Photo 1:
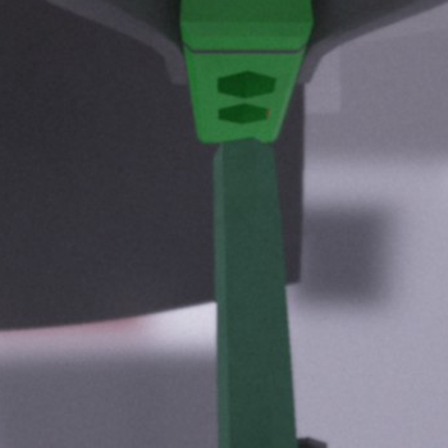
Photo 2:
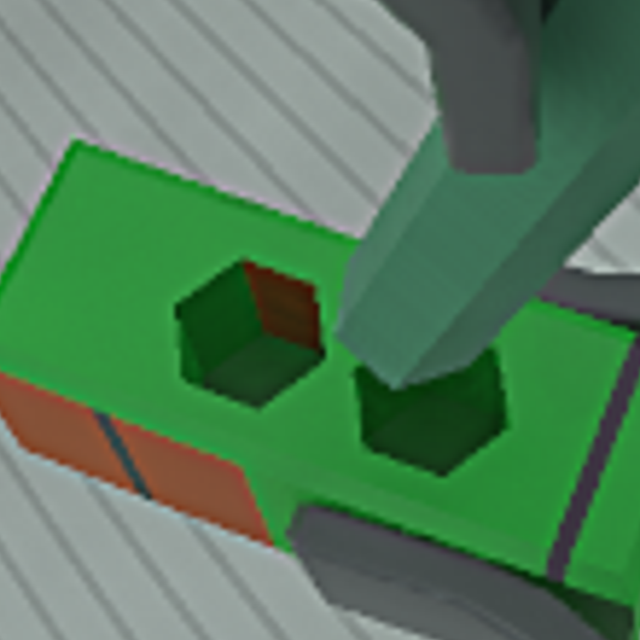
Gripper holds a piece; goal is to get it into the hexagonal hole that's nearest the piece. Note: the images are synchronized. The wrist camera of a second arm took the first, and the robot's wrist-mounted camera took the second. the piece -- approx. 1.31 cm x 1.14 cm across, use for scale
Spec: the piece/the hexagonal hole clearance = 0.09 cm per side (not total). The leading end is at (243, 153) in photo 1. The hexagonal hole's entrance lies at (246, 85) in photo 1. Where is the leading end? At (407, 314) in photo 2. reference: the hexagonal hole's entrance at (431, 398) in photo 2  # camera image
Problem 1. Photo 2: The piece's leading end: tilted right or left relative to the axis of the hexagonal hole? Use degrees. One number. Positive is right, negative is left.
-14

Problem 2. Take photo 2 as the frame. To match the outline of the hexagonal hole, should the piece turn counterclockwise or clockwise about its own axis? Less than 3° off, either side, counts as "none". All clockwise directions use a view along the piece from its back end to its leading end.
counterclockwise

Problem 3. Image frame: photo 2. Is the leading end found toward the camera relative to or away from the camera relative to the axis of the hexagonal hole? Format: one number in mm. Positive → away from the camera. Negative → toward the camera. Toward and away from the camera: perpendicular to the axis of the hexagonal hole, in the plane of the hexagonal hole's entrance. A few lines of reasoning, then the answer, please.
Photo 2: leading end at (407, 314), hexagonal hole at (431, 398)
Photo 1: leading end at (243, 153), hexagonal hole at (246, 85)
Let g be the gap along the axis, d the offset away from photo 2's camera, and s the offset to the right in photo 2
s ≈ -0.9 mm
In photo 2 it looks 7.1 mm out along the axis: 0.37 g + 0.93 d + 0.01 s = 7.1
In photo 1 it looks 14.7 mm out along the axis: 0.91 g + 0.19 d - 0.38 s = 14.7
Solving: g = 15.5 mm, d = 1.5 mm
Answer: +1.5

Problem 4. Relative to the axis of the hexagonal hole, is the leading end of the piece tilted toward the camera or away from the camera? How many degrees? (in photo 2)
away, 10°

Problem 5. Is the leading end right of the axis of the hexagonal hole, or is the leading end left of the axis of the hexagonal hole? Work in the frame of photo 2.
left
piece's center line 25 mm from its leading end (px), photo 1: (248, 262)
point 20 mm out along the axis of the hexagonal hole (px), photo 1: (248, 172)
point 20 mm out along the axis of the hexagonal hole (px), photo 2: (417, 307)
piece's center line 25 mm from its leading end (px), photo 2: (479, 220)
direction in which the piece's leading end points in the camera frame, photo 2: [-0.29, 0.37, 0.88]
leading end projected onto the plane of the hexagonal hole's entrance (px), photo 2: (418, 383)
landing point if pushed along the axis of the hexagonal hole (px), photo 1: (242, 88)
